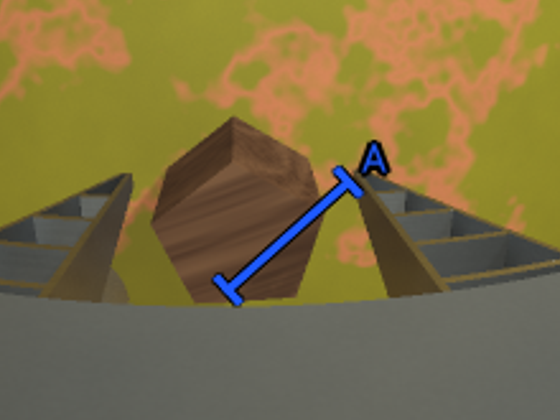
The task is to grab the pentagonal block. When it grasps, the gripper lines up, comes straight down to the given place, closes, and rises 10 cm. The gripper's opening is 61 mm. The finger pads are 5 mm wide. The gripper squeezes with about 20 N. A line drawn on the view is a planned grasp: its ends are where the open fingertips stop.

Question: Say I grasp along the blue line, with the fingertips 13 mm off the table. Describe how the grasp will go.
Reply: A finger catches its edge, and pushes it aside.
